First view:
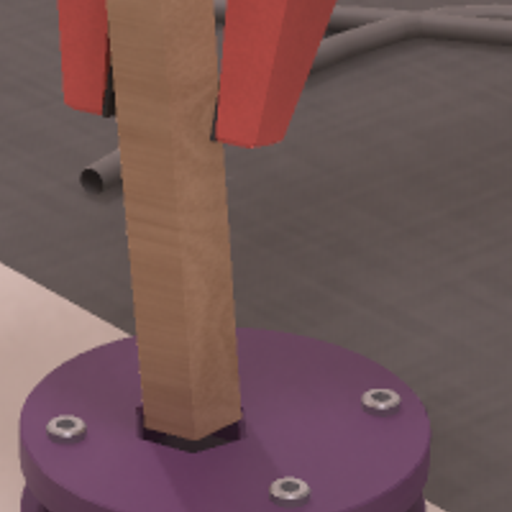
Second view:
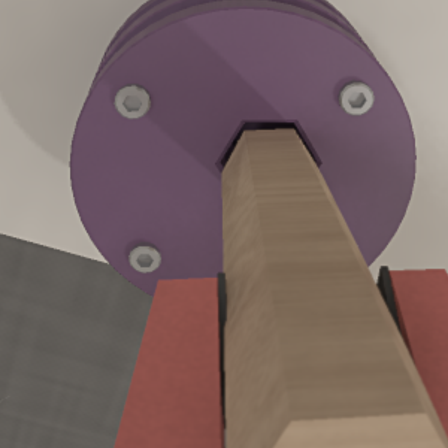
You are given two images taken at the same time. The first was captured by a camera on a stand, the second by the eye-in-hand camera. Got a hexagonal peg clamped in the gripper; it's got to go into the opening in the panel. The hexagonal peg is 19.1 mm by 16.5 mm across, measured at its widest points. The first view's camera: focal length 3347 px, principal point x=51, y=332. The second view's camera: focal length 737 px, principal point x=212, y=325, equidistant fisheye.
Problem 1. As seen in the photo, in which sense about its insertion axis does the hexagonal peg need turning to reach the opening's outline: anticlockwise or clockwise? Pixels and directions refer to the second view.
clockwise

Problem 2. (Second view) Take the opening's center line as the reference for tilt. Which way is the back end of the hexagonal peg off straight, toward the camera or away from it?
Toward the camera, by 11.2°.

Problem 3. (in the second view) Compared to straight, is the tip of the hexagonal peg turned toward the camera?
No

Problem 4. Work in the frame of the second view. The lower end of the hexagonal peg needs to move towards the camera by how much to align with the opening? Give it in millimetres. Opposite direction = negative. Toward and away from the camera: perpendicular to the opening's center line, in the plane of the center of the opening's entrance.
0.1
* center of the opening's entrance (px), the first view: x=190, y=422
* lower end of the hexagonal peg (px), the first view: x=191, y=405
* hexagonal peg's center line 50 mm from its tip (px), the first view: x=172, y=168
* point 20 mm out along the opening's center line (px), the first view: x=192, y=319
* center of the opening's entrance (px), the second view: x=268, y=163
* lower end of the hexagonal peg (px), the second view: x=270, y=170
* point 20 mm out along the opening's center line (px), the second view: x=278, y=211
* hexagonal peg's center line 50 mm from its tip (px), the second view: x=295, y=266
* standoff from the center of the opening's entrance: 3.3 mm
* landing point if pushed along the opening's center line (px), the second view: x=269, y=163
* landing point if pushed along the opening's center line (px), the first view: x=191, y=422
